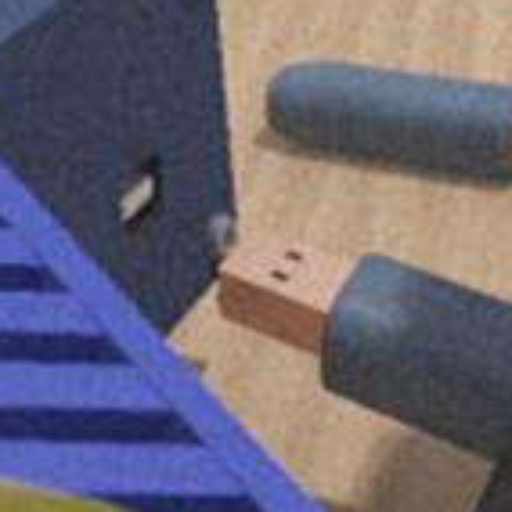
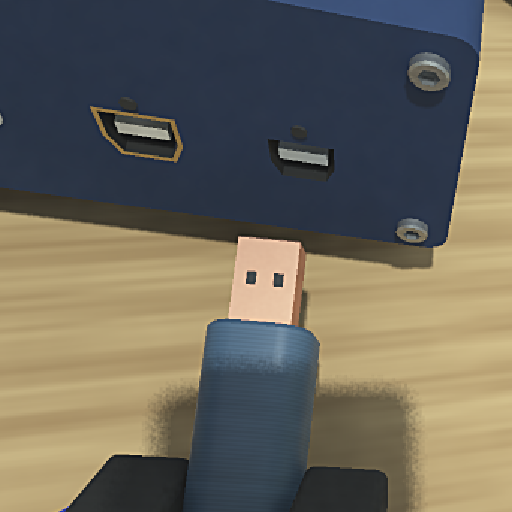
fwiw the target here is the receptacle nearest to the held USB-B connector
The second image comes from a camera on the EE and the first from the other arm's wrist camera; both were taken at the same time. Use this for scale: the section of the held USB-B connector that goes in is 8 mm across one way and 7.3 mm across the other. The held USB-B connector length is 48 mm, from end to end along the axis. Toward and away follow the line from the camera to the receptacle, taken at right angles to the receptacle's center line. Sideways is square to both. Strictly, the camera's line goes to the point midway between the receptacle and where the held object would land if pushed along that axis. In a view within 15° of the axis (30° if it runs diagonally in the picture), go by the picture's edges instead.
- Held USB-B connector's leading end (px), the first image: x=232, y=273
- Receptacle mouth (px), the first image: x=143, y=199
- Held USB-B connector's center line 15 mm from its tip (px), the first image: x=374, y=329
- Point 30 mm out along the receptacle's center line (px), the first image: x=420, y=258
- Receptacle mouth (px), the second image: x=302, y=161
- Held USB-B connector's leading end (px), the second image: x=276, y=247
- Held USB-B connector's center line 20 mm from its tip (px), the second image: x=258, y=389
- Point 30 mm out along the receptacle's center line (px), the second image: x=270, y=362
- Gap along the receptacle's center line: 11.1 mm
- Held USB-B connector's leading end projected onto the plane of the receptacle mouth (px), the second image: x=287, y=180
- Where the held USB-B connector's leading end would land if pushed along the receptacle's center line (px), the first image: x=137, y=251
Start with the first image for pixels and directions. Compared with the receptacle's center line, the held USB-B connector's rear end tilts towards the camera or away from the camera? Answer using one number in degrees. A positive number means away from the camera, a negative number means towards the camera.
6
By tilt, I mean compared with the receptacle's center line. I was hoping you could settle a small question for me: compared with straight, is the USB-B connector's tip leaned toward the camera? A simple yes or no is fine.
Yes
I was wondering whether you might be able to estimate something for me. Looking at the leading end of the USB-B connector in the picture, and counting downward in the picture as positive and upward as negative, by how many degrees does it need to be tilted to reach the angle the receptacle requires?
+8°
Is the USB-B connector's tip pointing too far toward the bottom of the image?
No
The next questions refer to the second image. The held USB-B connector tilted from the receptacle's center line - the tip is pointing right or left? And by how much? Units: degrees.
Left, 2 deg
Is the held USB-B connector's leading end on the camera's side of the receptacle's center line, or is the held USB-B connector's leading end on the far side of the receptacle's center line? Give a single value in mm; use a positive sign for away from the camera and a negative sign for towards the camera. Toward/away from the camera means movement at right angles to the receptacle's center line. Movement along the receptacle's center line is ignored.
5.3
